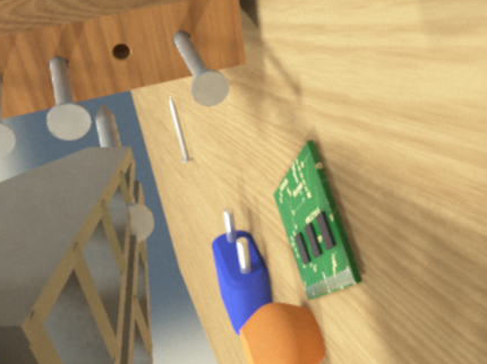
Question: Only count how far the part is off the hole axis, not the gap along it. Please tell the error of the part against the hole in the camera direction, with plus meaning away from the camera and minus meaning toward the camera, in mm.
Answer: +2 mm

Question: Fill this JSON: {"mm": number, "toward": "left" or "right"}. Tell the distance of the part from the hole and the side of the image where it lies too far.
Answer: {"mm": 8, "toward": "left"}

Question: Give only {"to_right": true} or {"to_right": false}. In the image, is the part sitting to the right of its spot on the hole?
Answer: {"to_right": false}
